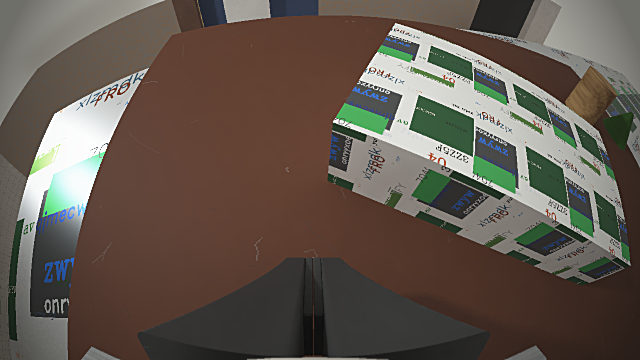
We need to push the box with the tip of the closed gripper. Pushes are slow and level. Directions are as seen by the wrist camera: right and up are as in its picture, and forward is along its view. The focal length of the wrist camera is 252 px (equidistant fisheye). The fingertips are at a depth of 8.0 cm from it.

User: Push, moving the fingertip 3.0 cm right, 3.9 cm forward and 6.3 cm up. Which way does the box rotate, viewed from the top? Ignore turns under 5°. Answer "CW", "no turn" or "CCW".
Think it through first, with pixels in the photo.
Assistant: The push goes from [313, 277] to [375, 118].
In the photo, it goes mostly up.
The center of mass is at [511, 147]. Projected to the push's height, it's at [505, 153].
The push's line passes left of the center of mass.
Pushing up, left of the center of mass, turns it clockwise.
Answer: CW

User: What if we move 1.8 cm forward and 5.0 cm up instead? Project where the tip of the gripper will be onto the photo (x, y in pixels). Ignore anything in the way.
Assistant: [314, 135]

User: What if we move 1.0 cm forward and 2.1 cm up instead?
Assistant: [313, 214]

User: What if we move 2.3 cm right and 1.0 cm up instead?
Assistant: [382, 247]
